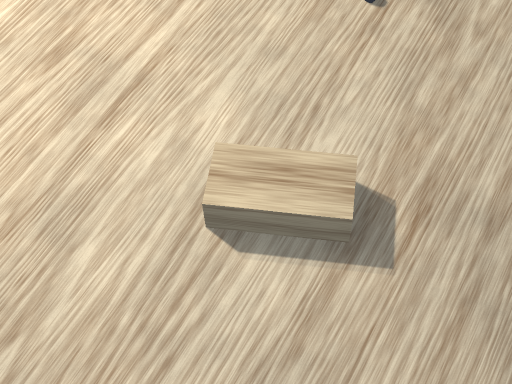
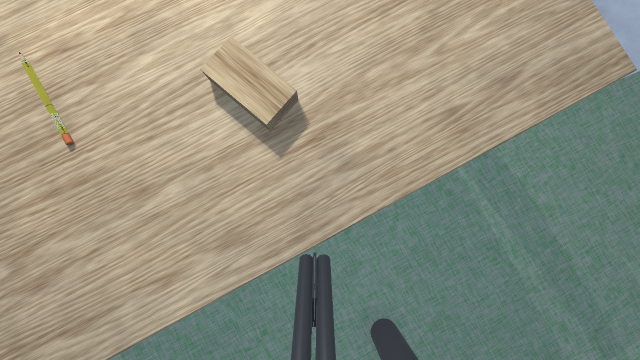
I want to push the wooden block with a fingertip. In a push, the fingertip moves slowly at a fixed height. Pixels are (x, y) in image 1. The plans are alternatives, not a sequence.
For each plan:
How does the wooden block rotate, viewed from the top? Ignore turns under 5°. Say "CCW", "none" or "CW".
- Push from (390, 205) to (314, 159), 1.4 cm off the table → CCW
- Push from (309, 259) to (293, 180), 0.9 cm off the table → CCW
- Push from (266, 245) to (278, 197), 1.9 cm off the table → none
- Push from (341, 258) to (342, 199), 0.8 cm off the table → CCW
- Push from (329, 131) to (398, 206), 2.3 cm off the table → CW
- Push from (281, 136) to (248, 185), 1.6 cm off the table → CCW
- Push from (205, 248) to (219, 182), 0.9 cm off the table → CW
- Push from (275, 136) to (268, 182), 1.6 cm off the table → CCW
